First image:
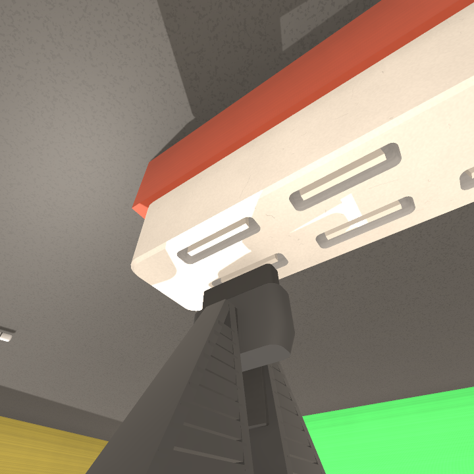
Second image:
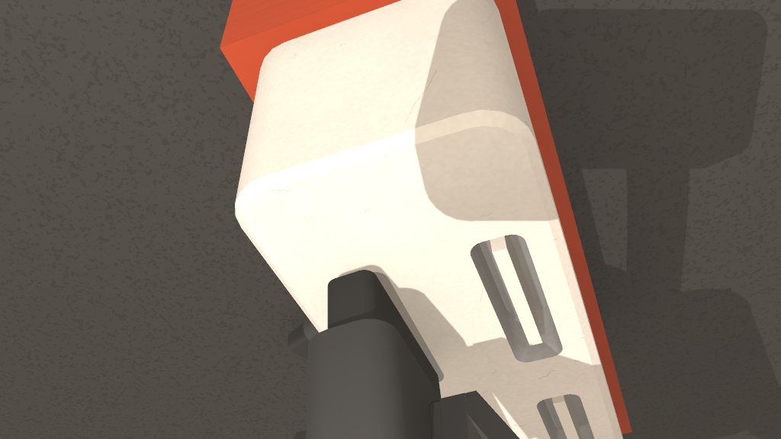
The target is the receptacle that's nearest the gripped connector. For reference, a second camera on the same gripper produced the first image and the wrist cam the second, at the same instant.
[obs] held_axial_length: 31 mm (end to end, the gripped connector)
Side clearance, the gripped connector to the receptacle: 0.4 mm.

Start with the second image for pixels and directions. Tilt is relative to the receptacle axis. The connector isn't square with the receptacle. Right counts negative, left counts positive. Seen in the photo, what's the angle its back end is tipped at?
-2°
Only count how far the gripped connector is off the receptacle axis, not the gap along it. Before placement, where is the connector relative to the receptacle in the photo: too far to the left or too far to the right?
It's too far to the left.
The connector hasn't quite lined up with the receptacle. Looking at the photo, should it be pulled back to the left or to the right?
It should be pulled back to the right.
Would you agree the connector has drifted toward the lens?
Yes
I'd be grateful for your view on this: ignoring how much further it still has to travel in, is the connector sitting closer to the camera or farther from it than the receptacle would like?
closer
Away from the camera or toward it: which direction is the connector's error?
Toward the camera.
